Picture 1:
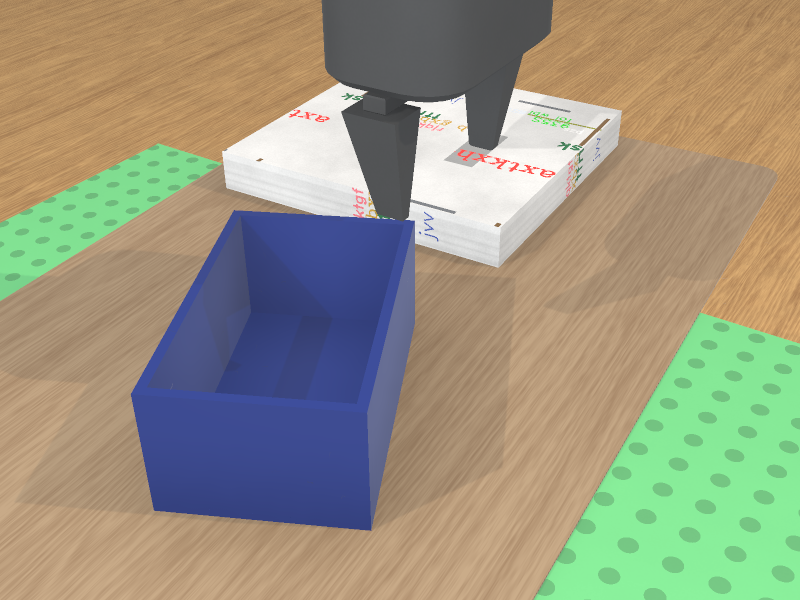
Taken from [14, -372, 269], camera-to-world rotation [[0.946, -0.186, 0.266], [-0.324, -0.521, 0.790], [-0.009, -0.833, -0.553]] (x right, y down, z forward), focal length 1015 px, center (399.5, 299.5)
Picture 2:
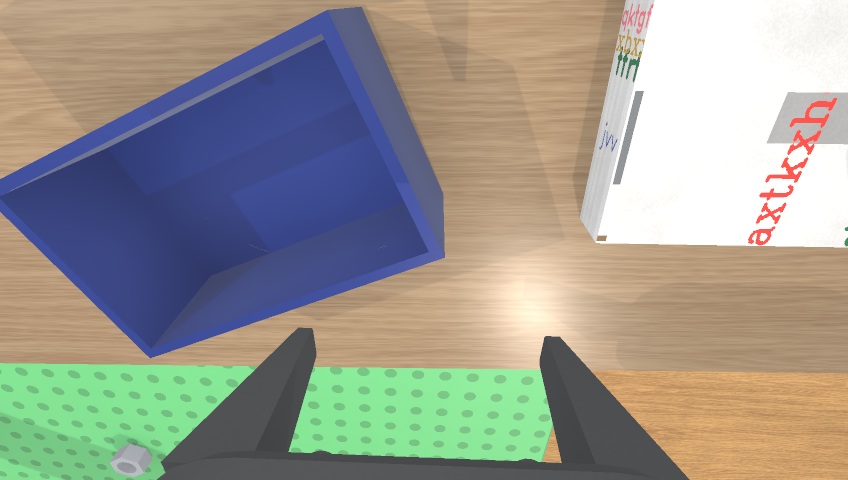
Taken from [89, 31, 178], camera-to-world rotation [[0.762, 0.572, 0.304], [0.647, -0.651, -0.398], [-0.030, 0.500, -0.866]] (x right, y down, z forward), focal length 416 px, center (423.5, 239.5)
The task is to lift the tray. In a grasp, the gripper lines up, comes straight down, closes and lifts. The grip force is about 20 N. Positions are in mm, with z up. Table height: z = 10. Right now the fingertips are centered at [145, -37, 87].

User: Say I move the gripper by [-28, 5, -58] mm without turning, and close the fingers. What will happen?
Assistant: It's held firmly, and lifts cleanly.
